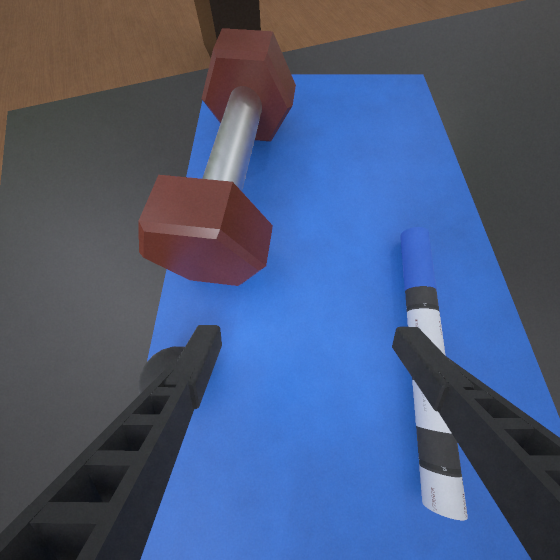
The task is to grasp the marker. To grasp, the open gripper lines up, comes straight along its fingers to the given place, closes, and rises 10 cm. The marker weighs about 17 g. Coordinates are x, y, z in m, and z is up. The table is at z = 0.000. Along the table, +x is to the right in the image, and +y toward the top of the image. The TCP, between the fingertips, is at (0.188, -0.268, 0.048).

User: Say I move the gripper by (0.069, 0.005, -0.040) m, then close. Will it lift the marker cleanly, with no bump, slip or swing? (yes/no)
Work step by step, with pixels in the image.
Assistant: Open fingertips: (366, 337) and (485, 338)
Their height above the table: 0.008 m
Way in: clear.
The fingers overlap it by 0.014 m from their tips.
Width at the pads: 0.015 m
Once gripped, the pads press on it about 10° from head-on.
Weight: about 17 g
Center of mass: (425, 342)
The pads can hold that.
Answer: yes
